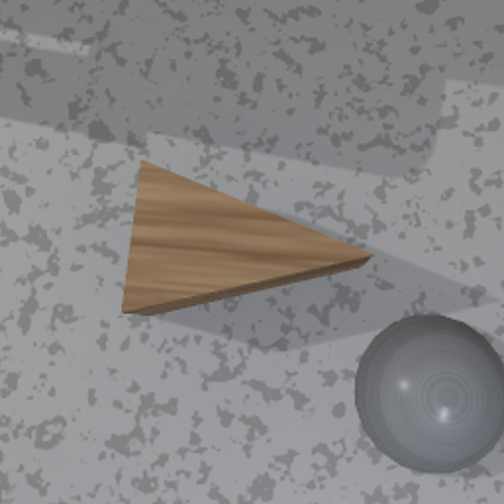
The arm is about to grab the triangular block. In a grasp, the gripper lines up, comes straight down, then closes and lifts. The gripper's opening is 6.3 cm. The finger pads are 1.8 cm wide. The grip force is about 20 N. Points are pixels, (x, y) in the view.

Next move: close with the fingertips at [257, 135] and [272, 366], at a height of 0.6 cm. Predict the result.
It's held firmly, and lifts cleanly.
